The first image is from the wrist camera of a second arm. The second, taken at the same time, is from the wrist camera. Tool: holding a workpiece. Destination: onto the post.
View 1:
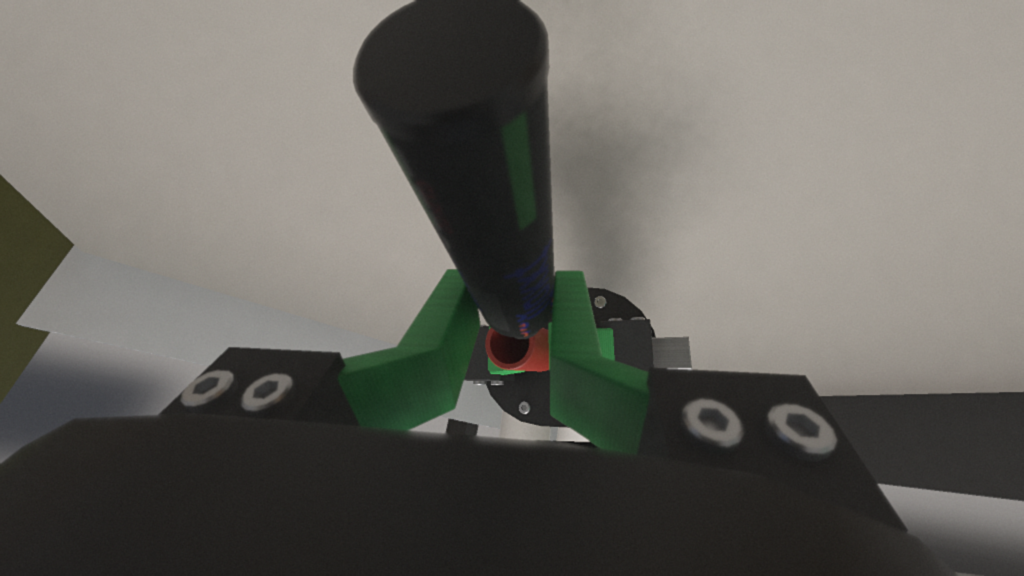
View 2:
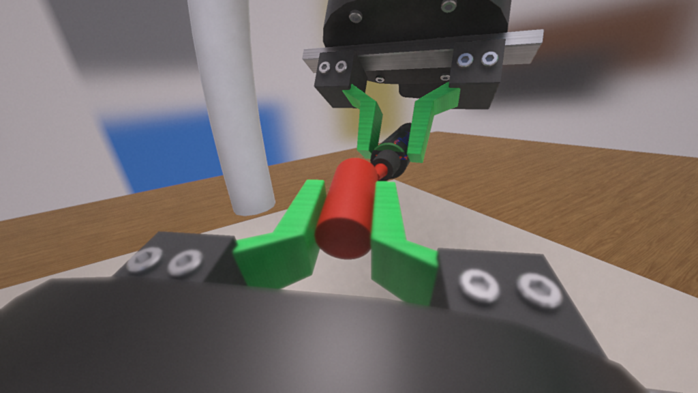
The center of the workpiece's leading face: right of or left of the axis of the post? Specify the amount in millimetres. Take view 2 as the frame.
5.0 mm left
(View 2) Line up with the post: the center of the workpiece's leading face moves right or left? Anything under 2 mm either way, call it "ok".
right
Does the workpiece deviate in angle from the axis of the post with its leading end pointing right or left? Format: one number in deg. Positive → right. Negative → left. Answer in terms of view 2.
-13
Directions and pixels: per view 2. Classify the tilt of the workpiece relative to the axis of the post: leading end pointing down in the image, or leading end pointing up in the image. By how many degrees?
11 degrees up
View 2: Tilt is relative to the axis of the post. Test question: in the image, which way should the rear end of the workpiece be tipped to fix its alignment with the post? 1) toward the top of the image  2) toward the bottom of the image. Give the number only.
1
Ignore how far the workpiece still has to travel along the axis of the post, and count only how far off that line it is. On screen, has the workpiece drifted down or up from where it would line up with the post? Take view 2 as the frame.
Up
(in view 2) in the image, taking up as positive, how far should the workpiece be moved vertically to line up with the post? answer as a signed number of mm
-1.6 mm
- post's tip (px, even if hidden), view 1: (525, 329)
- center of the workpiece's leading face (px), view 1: (509, 342)
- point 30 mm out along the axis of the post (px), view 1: (533, 358)
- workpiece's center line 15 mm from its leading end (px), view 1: (526, 346)
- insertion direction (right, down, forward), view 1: [-0.12, -0.41, -0.90]
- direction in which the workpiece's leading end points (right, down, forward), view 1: [-0.35, -0.22, -0.91]
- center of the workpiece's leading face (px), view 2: (356, 176)
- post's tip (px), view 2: (375, 177)
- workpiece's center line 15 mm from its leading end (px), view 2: (350, 203)
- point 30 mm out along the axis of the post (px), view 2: (343, 215)
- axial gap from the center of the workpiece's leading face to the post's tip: 6.2 mm
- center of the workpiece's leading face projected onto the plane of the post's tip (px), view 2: (362, 171)
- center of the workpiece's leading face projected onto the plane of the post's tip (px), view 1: (506, 335)
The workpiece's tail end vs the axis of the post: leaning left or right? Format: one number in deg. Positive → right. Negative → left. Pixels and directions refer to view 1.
17
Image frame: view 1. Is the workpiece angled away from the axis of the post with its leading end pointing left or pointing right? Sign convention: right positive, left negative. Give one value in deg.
-17
